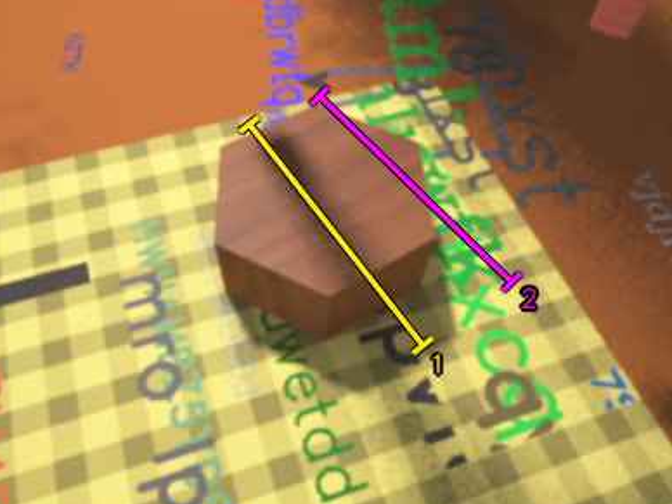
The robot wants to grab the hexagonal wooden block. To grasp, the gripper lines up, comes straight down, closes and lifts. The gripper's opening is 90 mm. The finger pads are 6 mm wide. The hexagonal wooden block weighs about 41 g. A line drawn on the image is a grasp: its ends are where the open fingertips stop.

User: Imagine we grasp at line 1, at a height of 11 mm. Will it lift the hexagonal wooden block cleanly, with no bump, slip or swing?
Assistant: Yes
